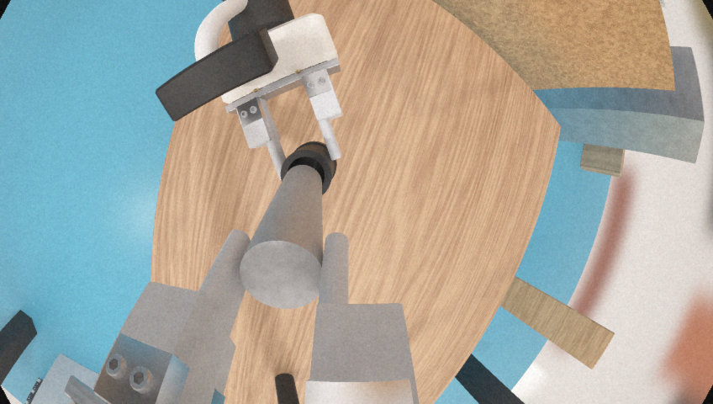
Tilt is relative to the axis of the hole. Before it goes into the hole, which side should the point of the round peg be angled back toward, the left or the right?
It should be angled back toward the right.
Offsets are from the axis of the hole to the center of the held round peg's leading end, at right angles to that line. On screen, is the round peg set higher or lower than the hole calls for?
lower
